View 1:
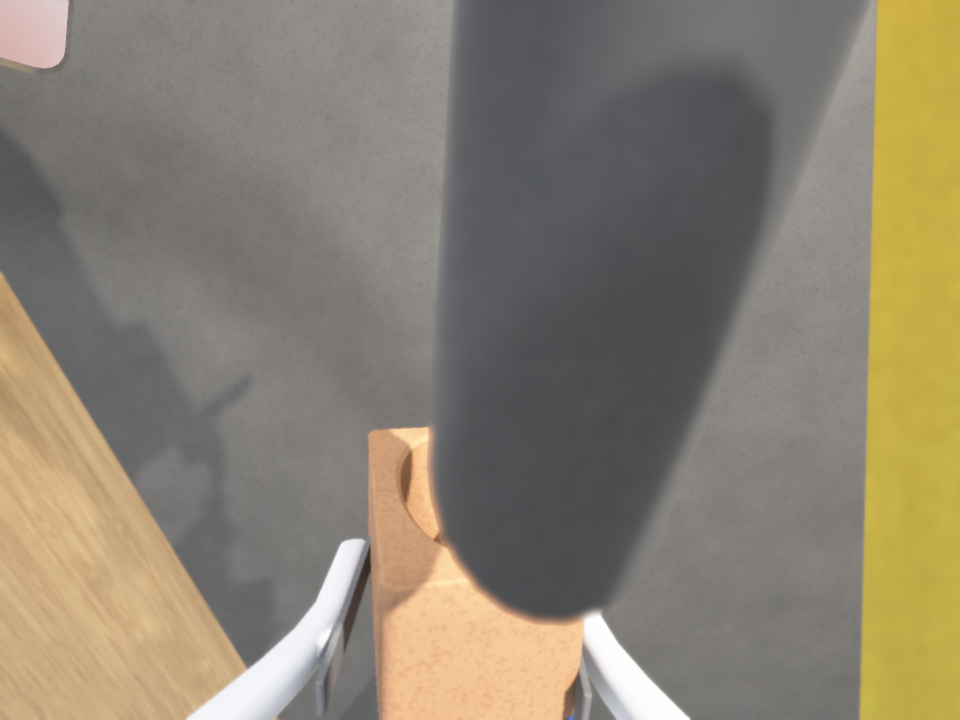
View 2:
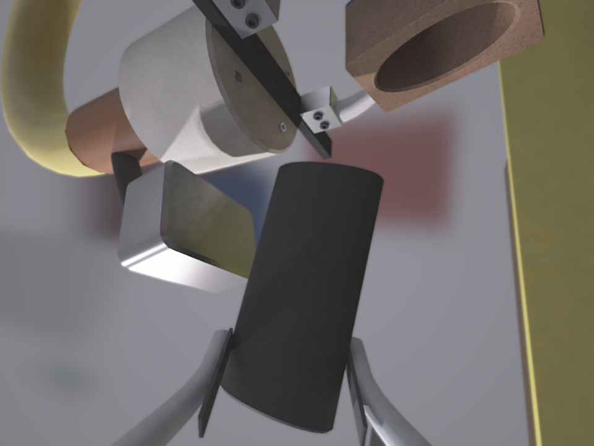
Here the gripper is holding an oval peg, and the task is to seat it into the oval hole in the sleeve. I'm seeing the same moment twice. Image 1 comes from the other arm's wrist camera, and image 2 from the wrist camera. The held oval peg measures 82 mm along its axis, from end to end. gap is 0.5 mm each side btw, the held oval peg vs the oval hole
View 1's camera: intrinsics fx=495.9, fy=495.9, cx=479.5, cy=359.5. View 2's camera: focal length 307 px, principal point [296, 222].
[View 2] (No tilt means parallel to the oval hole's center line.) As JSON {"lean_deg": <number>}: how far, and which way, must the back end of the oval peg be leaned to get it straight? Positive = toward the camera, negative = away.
{"lean_deg": 6}
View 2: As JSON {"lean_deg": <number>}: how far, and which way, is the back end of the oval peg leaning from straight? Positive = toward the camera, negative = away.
{"lean_deg": -6}
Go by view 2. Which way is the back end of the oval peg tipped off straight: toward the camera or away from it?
The back end is tipped away from the camera.
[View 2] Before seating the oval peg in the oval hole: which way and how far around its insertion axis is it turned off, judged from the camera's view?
clockwise 22°
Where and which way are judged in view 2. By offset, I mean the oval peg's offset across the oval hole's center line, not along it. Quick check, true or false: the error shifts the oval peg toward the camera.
False
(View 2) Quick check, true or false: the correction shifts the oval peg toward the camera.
True
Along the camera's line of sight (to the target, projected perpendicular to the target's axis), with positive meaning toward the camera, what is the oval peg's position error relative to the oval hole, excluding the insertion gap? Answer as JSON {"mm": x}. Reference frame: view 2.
{"mm": -17}
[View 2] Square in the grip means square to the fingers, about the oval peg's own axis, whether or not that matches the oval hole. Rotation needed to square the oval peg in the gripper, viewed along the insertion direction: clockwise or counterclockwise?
Clockwise
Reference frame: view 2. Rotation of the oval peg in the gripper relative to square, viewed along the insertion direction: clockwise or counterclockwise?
Counterclockwise
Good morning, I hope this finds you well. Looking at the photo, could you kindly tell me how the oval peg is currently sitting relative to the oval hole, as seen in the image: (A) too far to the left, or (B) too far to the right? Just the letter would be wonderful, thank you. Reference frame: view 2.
A
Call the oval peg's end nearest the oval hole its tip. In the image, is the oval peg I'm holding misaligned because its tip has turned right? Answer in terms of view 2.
Yes
